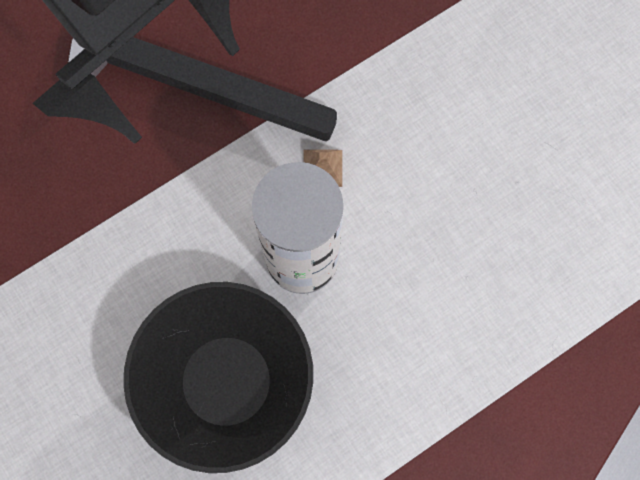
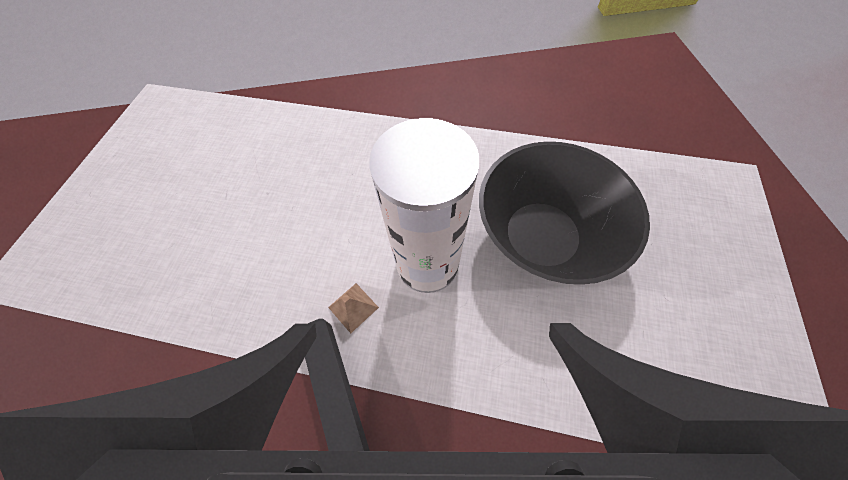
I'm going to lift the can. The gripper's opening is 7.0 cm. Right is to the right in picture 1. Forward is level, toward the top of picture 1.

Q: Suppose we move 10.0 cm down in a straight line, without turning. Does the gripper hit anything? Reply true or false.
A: false
